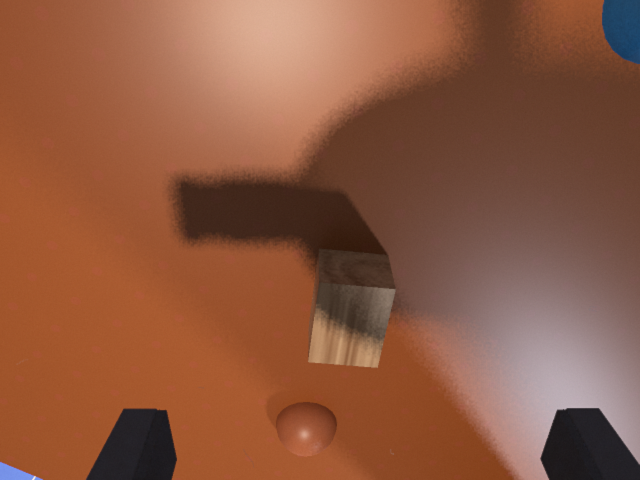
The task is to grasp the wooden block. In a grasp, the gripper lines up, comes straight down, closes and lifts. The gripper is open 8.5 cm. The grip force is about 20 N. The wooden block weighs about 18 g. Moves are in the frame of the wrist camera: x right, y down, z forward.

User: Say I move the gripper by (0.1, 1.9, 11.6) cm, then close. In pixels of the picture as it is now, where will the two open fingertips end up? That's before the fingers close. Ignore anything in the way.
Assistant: (248, 379) and (437, 379)

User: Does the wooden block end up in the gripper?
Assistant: No.
